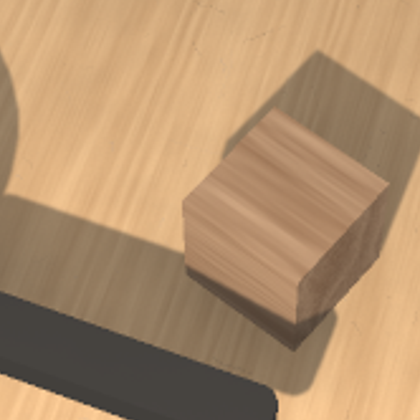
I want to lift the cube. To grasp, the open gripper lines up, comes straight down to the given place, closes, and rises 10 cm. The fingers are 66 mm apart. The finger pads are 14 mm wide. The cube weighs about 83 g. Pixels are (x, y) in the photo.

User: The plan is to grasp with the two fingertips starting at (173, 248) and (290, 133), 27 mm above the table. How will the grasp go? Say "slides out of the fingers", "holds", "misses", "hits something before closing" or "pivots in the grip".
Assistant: holds
